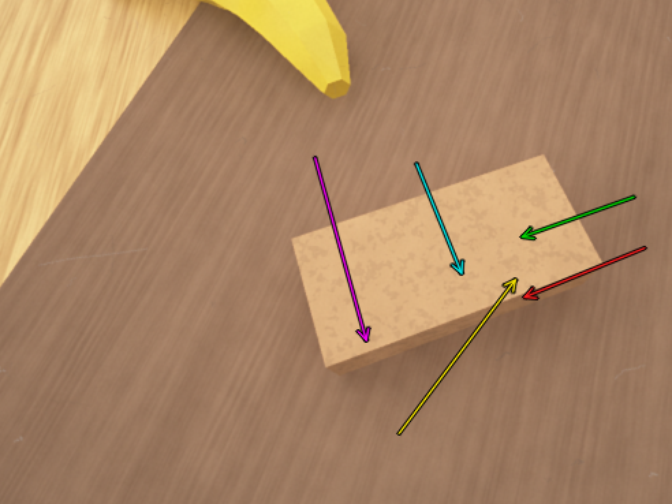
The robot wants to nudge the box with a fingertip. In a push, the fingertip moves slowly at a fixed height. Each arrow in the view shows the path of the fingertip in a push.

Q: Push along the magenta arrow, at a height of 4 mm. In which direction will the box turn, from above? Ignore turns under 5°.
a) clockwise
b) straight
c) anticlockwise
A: c
